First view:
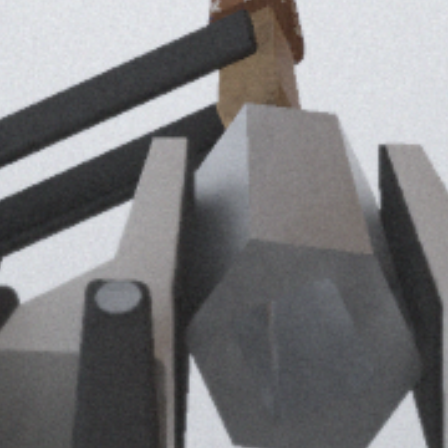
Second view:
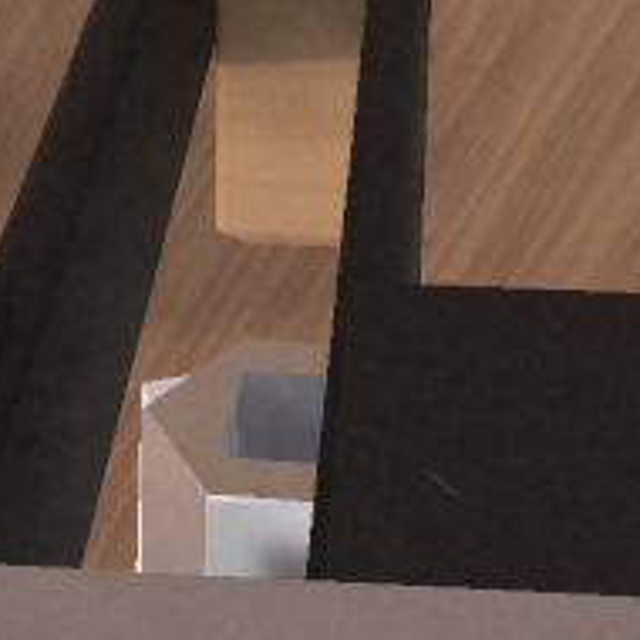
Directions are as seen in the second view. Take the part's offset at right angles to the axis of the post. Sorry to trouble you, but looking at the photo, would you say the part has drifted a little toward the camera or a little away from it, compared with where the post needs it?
away
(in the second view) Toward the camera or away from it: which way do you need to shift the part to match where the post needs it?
Toward
